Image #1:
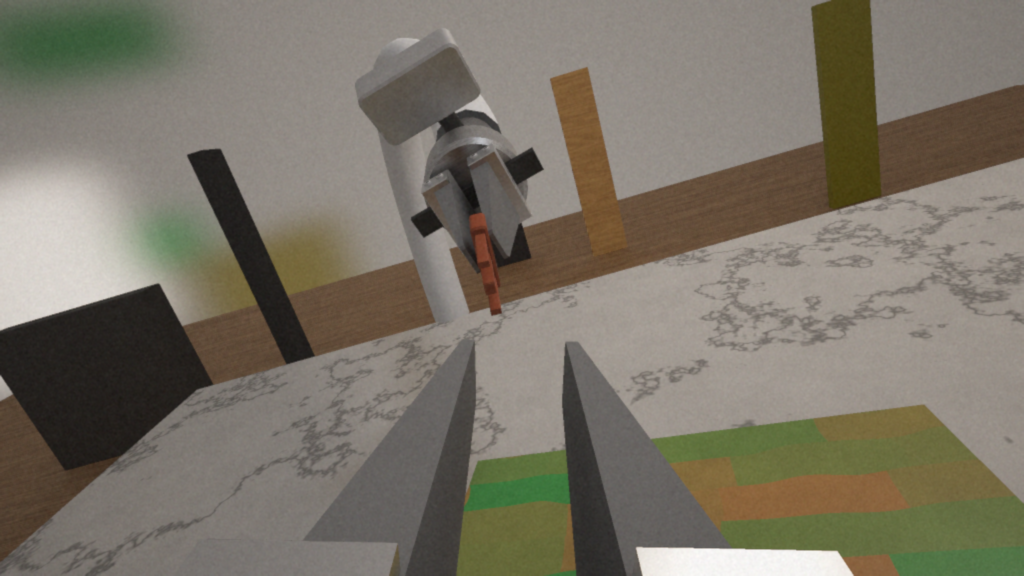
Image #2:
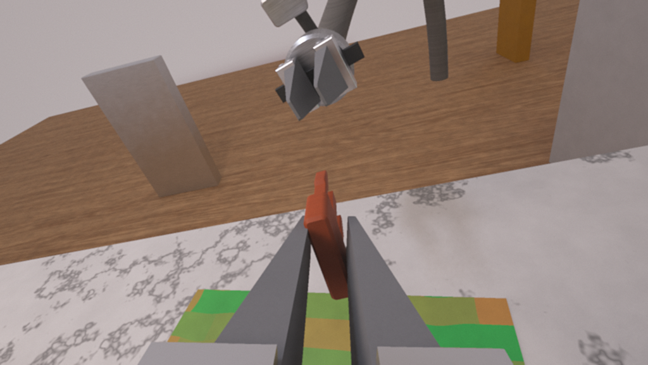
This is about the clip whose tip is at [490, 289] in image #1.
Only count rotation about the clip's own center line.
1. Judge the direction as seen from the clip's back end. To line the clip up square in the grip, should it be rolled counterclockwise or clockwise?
Clockwise
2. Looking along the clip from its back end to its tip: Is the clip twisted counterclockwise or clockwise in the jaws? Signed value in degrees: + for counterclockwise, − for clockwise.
17
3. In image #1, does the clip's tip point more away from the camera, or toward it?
Toward
